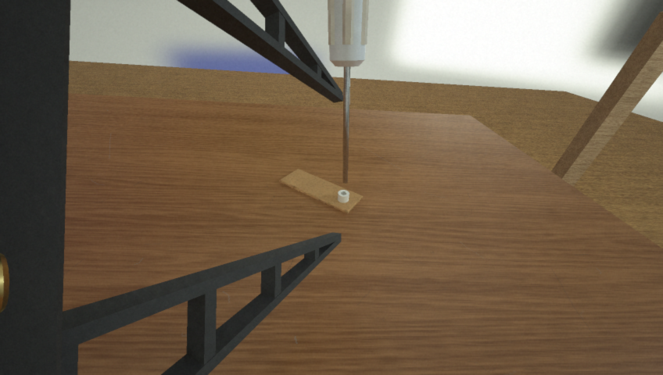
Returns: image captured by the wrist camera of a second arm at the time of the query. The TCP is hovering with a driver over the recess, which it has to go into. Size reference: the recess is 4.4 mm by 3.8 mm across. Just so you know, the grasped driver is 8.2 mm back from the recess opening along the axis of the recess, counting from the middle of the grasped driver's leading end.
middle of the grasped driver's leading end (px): (345, 182)
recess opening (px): (343, 193)
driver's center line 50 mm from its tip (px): (346, 108)
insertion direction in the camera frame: [-0.06, 0.81, 0.58]
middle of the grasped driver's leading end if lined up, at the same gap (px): (344, 183)
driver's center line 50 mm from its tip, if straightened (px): (353, 110)
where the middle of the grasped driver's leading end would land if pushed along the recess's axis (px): (344, 191)
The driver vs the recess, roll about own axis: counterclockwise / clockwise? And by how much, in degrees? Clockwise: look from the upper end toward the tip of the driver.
Unclear from this view: probably between 59° clockwise and 15° counterclockwise. I'd look again from closer, or from another side.
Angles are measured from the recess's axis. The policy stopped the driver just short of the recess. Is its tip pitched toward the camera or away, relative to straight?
Its tip is pitched toward the camera.
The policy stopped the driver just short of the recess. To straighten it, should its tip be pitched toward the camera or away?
Its tip should be pitched away from the camera.
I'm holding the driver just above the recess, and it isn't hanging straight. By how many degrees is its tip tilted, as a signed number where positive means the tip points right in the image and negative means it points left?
5°
